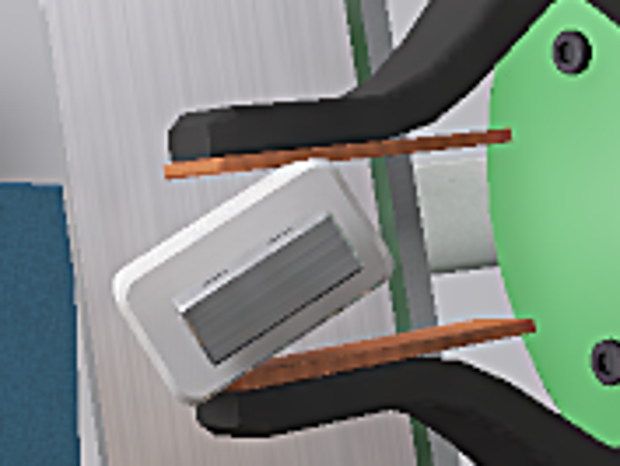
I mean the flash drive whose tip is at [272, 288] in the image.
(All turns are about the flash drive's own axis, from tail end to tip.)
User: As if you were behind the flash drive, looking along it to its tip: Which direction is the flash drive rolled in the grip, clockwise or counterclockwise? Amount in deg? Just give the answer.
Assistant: clockwise, 26°

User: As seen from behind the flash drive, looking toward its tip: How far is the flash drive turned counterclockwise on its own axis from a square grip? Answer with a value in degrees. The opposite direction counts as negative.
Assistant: -26

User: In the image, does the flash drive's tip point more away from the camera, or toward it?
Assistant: toward
